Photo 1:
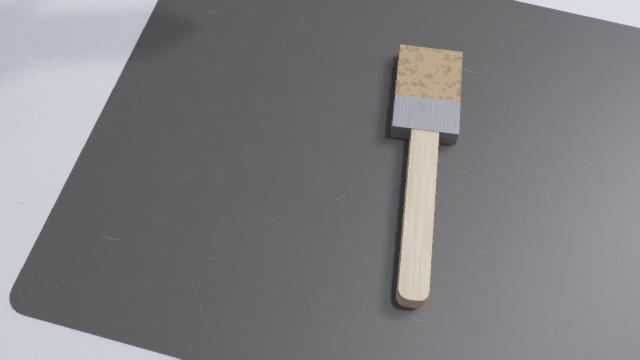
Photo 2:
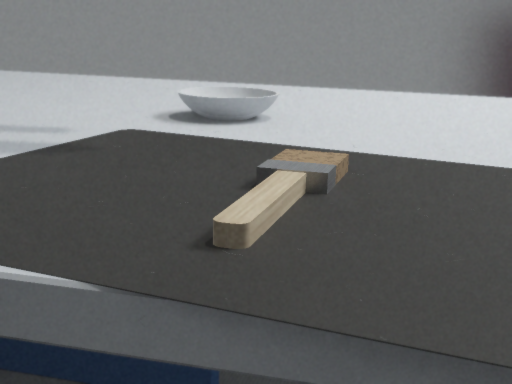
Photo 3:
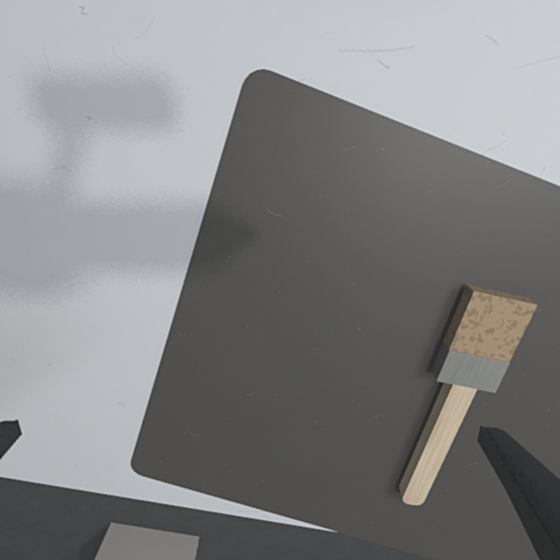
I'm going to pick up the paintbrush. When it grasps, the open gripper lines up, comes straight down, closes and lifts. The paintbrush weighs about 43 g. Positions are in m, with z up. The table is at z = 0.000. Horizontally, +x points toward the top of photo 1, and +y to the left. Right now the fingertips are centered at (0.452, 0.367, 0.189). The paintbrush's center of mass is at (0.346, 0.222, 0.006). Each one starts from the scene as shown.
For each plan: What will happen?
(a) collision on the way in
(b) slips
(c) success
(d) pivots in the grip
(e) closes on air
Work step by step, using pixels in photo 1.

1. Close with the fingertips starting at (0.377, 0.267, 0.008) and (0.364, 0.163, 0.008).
Open fingertips: (354, 100) and (509, 120)
Their height above the table: 0.008 m
Way in: clear.
The fingers overlap it by 0.005 m from their tips.
Width at the pads: 0.043 m
Once gripped, the pads press on it head-on.
Weight: about 43 g
Center of mass: (423, 142), 0.025 m horizontally from the middle of where it's gripped
The pads can hold that.
Answer: c

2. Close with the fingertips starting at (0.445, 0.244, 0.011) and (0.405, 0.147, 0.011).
Open fingertips: (384, 22) and (526, 69)
Their height above the table: 0.011 m
Way in: clear.
Between the pads: nothing. They close 0.002 m to the side of it.
Answer: e

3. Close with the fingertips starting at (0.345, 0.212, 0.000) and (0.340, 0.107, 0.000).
Open fingertips: (437, 148) and (593, 158)
Their height above the table: 0.000 m
Way in: a finger hits the paintbrush at (438, 142).
Answer: a
